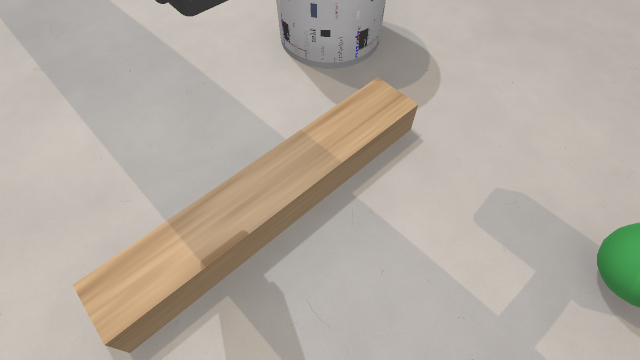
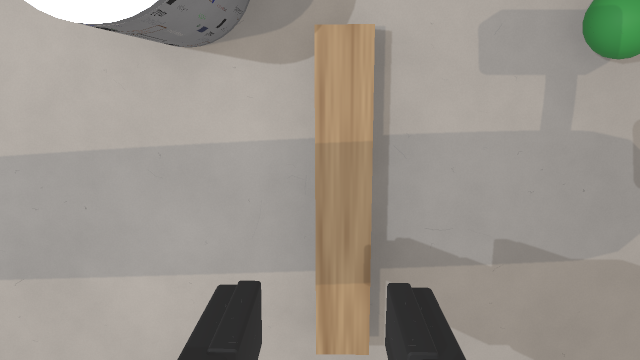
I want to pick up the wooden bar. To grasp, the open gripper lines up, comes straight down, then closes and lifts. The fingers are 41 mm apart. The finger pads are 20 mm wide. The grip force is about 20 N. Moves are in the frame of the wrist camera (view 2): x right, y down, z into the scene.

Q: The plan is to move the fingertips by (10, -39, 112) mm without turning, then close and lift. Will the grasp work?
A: Yes

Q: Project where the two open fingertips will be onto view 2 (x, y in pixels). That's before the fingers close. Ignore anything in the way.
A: (304, 189) and (377, 190)

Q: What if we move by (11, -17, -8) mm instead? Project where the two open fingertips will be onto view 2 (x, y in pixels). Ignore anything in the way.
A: (294, 264) and (424, 266)

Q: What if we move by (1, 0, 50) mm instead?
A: (278, 281) and (372, 282)
